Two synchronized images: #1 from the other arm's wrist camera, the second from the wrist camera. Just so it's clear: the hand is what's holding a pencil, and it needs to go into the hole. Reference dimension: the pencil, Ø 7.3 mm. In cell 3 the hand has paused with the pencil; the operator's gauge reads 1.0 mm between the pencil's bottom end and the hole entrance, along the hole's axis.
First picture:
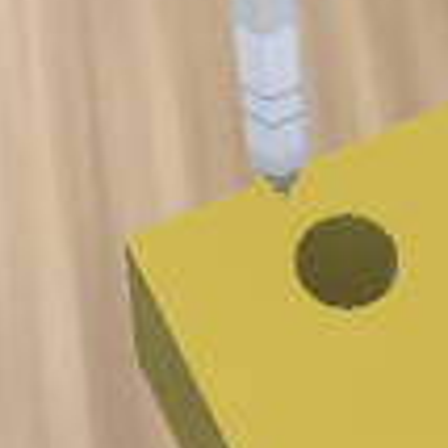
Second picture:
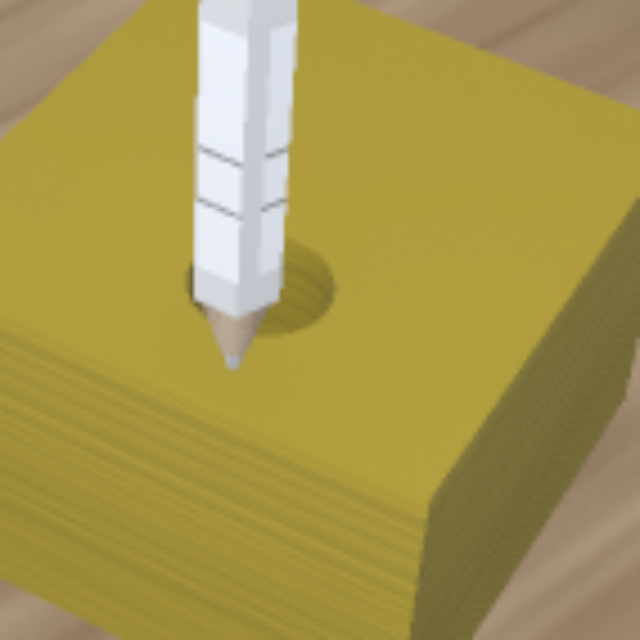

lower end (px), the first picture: (284, 196)
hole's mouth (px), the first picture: (346, 261)
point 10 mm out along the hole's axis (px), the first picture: (349, 221)
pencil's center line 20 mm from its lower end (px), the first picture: (274, 100)
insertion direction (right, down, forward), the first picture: [-0.01, 0.33, 0.95]
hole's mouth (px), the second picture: (260, 284)
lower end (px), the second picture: (233, 365)
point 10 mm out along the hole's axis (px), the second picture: (267, 190)
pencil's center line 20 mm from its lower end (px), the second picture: (240, 184)
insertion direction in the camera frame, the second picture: [-0.08, 0.75, 0.66]
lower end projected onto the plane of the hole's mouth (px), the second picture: (232, 375)
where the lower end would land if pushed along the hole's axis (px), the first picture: (284, 200)
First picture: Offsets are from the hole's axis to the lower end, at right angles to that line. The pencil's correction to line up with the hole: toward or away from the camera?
Toward
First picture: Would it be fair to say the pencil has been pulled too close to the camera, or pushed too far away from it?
pushed
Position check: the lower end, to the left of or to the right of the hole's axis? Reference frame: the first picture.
left
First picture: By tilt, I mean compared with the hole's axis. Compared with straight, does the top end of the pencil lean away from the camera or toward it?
away
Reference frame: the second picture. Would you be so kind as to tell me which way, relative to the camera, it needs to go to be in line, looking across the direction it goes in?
Away from the camera
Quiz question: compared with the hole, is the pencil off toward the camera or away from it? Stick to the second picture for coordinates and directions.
Toward it
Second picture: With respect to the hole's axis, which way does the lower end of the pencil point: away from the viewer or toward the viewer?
away
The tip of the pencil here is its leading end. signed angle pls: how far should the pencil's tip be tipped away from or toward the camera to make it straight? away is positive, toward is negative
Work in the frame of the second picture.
-5°
